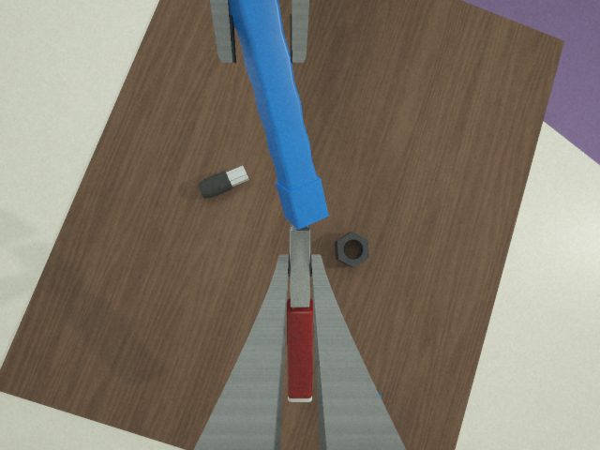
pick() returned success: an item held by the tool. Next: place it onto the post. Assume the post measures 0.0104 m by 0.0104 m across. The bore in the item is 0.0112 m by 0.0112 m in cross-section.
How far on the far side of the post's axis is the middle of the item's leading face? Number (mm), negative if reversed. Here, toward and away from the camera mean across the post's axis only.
-4.6

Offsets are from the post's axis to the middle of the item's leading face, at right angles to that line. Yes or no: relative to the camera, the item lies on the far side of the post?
No

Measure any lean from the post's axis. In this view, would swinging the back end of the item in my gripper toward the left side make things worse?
Yes

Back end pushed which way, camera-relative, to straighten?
Away from the camera.

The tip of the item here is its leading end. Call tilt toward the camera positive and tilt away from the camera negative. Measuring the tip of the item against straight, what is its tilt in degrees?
-9°

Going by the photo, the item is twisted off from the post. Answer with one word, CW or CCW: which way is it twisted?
CCW

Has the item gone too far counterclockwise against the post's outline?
Yes

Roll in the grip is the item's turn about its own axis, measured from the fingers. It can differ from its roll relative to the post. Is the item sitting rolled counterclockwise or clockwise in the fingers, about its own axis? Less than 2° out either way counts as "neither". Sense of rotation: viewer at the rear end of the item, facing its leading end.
Counterclockwise
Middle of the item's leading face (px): [306, 217]
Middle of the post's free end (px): [300, 223]
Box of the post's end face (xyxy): [291, 220, 308, 226]
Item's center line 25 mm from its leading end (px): [294, 168]
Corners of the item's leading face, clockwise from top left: [284, 217], [313, 205], [329, 216], [298, 230]
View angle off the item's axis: 63°
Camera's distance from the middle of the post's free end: 17.1 cm
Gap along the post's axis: 4.9 mm
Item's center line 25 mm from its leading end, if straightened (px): [306, 165]
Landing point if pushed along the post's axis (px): [306, 226]
